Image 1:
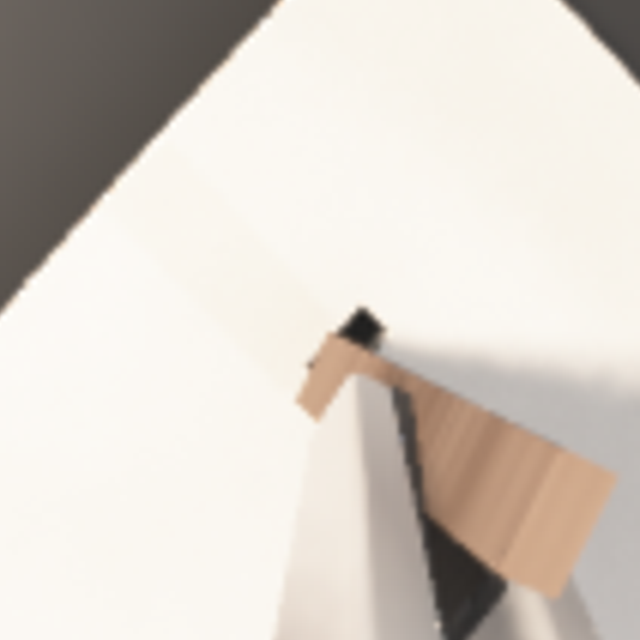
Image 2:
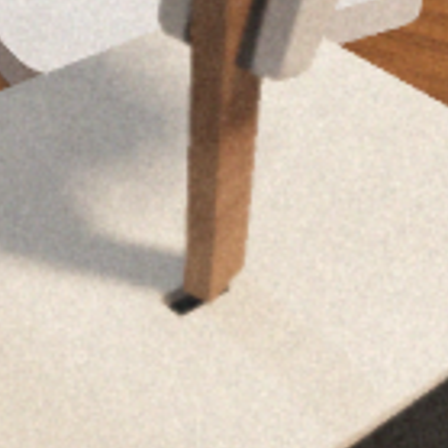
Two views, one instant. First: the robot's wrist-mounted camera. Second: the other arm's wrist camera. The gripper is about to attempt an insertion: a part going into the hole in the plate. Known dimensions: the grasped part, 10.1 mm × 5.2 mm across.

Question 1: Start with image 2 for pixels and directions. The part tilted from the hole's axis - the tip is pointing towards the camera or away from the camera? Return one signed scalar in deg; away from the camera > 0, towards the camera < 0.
7
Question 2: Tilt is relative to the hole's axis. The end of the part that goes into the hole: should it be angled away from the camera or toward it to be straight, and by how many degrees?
Toward the camera, 7°
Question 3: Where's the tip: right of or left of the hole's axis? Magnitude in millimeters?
right, 3.1 mm
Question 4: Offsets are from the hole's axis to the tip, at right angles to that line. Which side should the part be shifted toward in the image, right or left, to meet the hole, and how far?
Left, 3.1 mm
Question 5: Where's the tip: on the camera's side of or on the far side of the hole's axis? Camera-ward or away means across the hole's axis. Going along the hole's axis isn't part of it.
far side
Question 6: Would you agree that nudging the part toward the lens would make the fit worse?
No
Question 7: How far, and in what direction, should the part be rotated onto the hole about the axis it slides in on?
15 degrees clockwise
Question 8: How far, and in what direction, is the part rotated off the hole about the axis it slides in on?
15 degrees counterclockwise
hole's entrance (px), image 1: (349, 348)
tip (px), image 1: (328, 375)
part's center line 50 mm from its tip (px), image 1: (445, 451)
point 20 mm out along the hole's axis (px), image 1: (390, 389)
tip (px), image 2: (214, 277)
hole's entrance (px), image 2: (194, 293)
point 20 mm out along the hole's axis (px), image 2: (199, 186)
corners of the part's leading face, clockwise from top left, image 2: (218, 251), (245, 265), (210, 304), (183, 290)
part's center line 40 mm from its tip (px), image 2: (227, 59)
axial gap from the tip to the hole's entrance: 0.8 mm
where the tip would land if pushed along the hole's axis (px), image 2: (214, 281)
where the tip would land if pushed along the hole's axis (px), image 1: (327, 374)
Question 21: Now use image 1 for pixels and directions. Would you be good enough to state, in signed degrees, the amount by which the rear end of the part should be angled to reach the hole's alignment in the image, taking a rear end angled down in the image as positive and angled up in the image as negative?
+7°
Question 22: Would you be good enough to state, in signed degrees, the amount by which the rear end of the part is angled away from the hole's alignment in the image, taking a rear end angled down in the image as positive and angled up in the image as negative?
-7°
